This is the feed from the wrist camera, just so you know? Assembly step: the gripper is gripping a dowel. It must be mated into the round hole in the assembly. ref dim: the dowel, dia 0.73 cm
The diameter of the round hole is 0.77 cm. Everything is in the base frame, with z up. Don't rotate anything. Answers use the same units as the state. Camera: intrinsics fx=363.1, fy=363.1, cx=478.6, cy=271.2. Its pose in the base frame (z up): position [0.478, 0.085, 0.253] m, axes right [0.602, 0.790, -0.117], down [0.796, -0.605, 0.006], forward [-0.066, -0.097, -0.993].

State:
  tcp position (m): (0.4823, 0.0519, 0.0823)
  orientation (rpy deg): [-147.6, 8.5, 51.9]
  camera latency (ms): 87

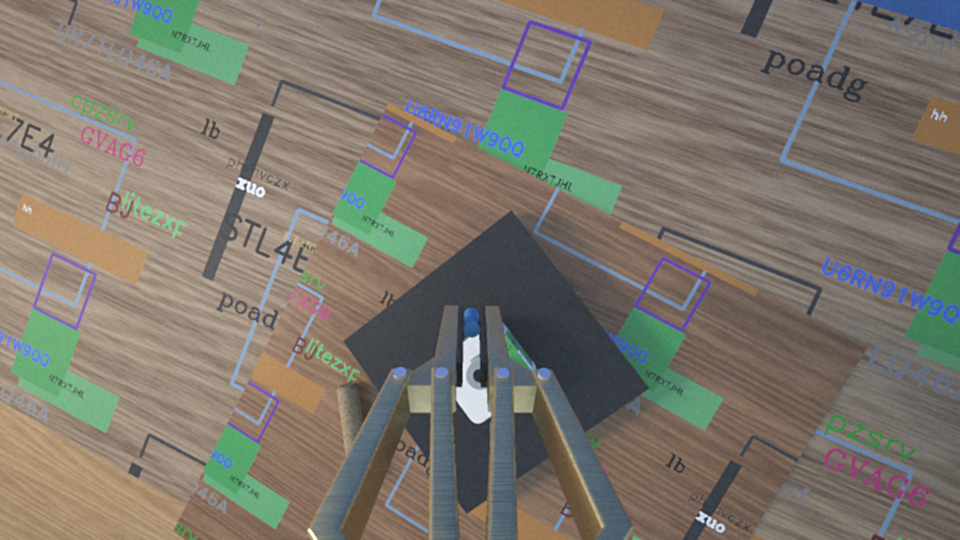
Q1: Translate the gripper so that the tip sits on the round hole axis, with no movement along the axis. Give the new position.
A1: (0.5120, 0.0348, 0.0823)

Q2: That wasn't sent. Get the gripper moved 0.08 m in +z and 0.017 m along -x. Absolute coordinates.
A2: (0.4653, 0.0519, 0.1623)

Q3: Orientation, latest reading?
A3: [-147.6, 8.5, 51.9]
